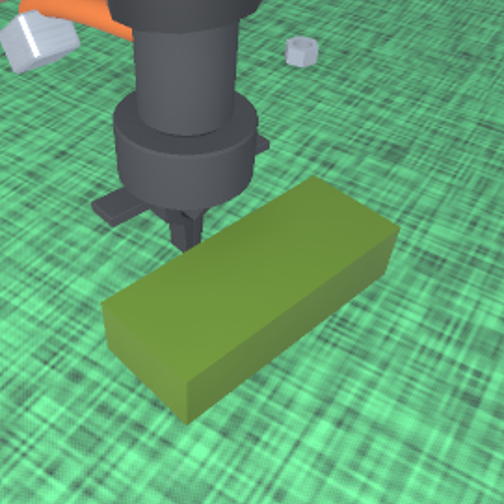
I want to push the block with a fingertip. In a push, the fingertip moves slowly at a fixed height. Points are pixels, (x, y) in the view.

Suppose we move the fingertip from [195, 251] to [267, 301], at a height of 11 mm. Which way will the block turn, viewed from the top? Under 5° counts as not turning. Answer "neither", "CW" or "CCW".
neither
